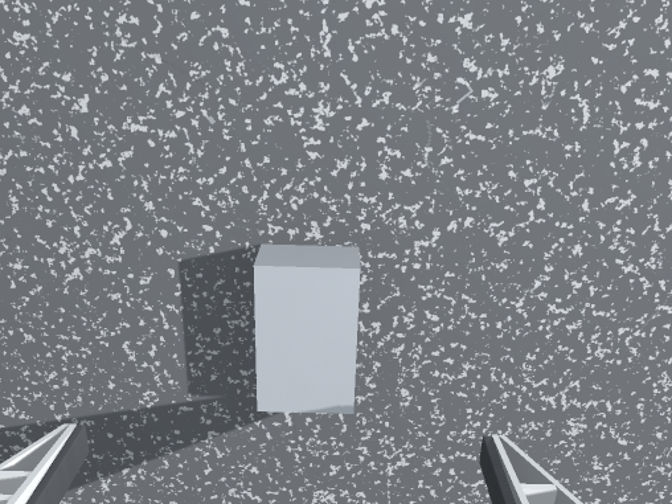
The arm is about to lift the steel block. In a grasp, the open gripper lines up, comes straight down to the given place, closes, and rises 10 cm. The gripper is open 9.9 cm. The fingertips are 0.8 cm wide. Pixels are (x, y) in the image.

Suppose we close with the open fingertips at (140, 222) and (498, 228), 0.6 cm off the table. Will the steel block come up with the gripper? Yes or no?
No
